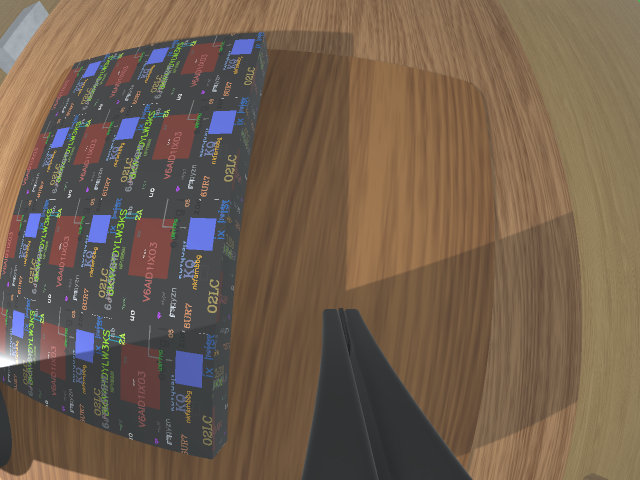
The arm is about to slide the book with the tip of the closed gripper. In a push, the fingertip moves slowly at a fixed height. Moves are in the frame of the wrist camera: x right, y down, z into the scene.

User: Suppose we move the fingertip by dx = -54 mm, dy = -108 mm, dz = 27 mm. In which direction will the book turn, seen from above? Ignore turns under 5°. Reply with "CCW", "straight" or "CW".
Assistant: CCW

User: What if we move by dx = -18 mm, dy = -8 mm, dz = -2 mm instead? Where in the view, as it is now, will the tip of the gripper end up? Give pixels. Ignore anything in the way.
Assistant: (294, 308)
